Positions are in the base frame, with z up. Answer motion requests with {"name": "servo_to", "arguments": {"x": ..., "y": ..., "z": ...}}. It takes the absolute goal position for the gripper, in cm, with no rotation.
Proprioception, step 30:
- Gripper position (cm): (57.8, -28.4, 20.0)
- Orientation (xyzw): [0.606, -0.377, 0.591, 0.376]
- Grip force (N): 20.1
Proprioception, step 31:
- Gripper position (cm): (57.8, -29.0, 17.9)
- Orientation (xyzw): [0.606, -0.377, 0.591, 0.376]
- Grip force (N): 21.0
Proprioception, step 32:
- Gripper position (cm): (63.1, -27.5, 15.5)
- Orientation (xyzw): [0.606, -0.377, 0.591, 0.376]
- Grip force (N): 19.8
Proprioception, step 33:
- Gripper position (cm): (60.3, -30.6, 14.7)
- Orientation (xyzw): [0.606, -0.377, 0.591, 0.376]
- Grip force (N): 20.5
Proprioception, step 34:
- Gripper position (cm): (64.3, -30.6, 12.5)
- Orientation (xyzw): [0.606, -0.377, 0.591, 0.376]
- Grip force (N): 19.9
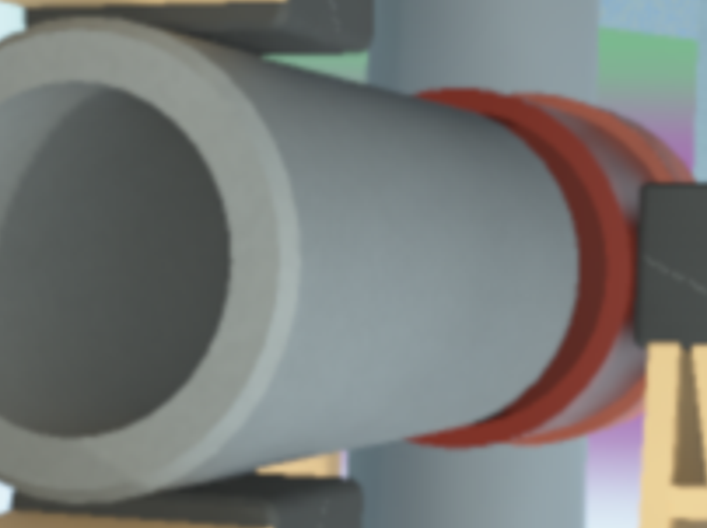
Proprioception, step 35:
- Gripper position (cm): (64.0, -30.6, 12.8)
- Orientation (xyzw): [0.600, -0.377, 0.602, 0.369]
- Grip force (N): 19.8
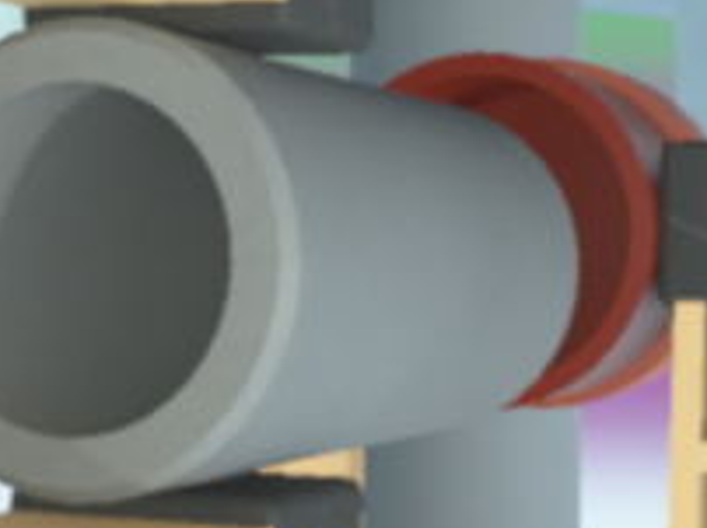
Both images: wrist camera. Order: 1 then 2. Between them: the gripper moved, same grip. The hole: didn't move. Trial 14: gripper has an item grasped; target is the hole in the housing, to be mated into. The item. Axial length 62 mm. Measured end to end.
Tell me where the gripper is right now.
(64.0, -30.6, 12.8)

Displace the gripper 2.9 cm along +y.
{"name": "servo_to", "arguments": {"x": 64.0, "y": -27.7, "z": 12.8}}
